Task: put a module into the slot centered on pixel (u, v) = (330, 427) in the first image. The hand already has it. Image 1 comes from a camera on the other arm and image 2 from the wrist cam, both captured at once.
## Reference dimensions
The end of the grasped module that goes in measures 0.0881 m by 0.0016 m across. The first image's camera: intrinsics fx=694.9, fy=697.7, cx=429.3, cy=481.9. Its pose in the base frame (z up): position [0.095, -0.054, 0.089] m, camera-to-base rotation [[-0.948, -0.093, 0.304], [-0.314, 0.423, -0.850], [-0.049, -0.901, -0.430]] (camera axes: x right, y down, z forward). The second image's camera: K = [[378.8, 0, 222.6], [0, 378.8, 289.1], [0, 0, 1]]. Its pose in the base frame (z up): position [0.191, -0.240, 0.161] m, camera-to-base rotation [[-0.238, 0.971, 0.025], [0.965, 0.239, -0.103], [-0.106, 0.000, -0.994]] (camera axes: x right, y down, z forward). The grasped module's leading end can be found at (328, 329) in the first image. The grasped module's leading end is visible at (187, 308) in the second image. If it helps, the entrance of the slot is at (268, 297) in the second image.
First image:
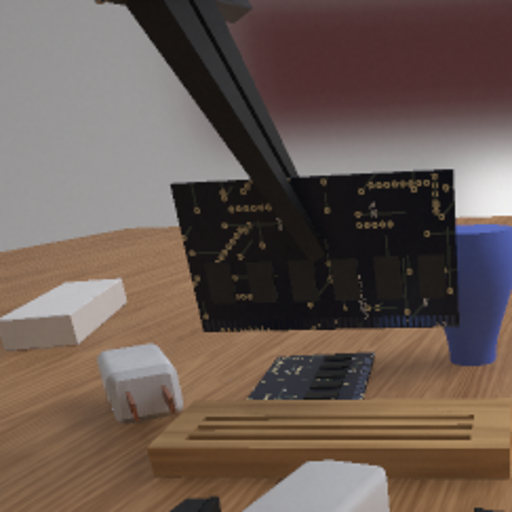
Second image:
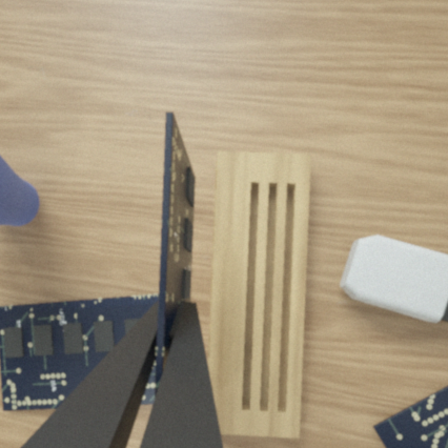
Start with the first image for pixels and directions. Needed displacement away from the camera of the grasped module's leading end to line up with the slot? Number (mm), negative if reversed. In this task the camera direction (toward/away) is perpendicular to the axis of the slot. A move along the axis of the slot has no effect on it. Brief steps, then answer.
Leading end at (328, 329), slot at (330, 427)
Gap along the axis ≈ 22.7 mm
Pushed straight in, it lands at (337, 392)
Its miss has a component of 33.9 px away from the camera
Scale that way ≈ 1.18 px/mm
Offset = 33.9 / 1.18 = 28.7 mm
Answer: -28.7
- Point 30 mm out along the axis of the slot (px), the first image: (317, 334)
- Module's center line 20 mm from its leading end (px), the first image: (320, 268)
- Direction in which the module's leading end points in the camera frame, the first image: [0.06, 0.86, 0.50]
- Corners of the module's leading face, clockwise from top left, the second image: (190, 183), (195, 183), (185, 433), (180, 432)
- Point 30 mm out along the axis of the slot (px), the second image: (276, 299)
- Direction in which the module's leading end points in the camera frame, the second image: [0.03, 0.00, 1.00]
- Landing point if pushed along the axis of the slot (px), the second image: (195, 305)

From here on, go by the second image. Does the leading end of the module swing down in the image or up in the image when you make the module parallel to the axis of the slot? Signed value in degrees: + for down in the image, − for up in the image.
0
